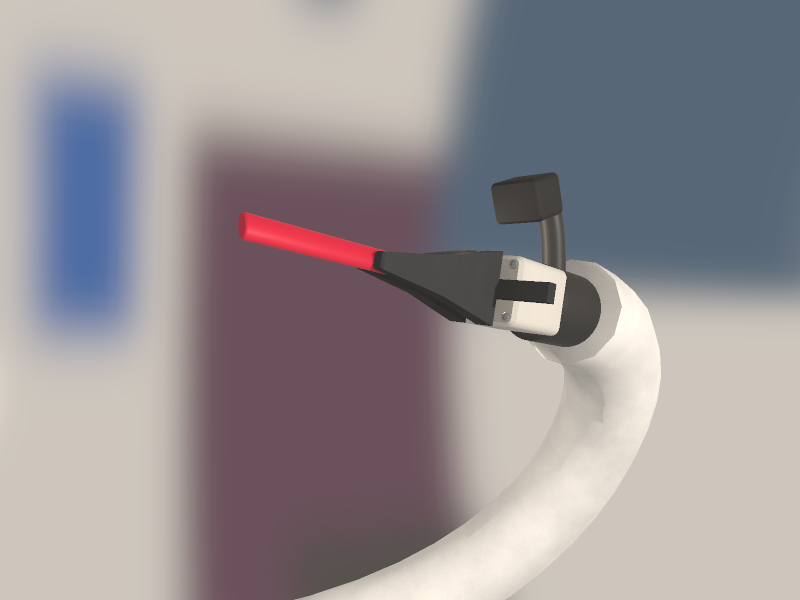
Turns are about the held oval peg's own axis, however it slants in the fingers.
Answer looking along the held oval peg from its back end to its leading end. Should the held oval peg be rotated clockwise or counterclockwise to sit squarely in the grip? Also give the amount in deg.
21° counterclockwise

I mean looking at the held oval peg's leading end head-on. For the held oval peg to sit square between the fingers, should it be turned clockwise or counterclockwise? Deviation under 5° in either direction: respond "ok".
clockwise

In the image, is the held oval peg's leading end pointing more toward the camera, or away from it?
toward

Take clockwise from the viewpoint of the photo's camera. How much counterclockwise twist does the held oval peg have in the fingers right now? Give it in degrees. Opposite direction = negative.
21

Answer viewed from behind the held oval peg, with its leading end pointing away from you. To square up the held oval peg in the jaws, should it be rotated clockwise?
no
